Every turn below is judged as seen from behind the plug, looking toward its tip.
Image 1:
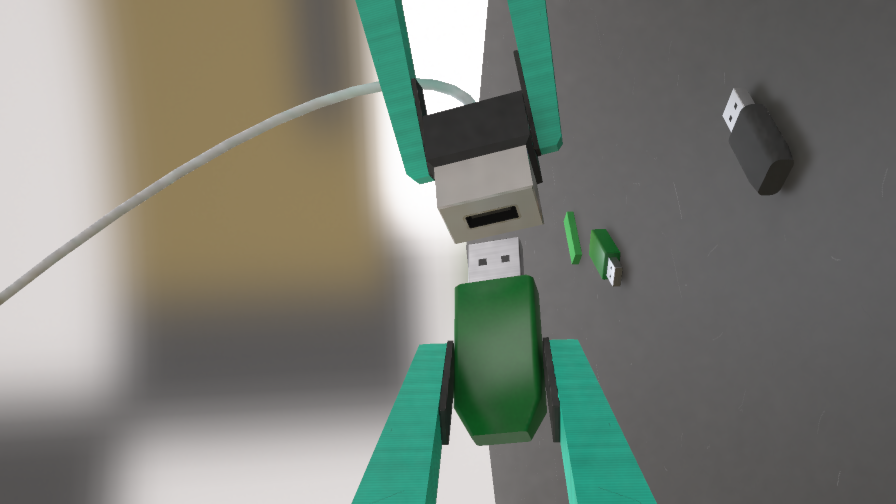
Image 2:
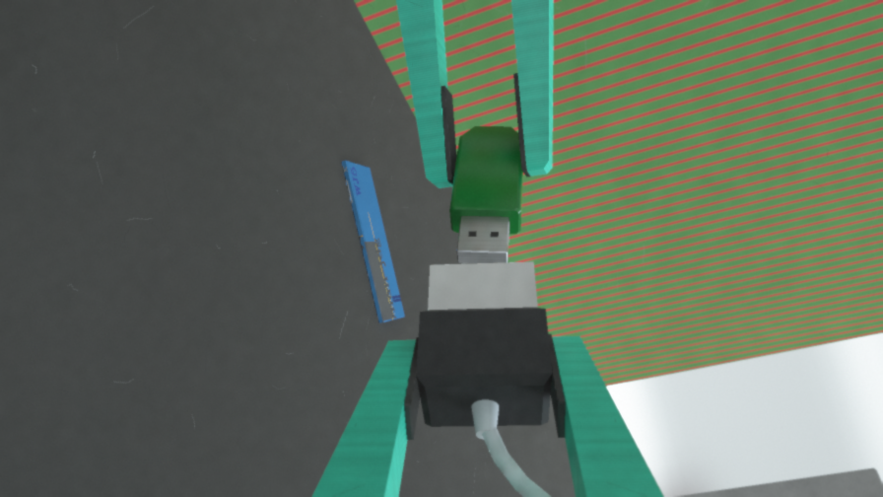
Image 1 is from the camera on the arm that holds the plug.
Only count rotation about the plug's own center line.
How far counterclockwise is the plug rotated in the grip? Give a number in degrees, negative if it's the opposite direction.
11.1

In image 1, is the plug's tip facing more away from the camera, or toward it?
away
